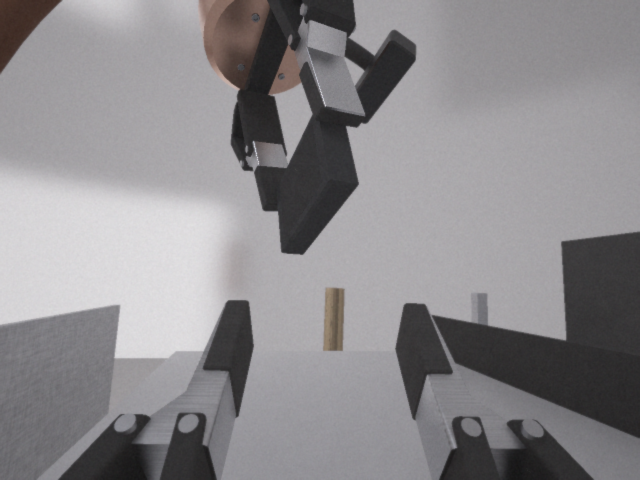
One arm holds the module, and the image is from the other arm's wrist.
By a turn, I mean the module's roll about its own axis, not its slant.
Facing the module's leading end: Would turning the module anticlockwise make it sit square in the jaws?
No
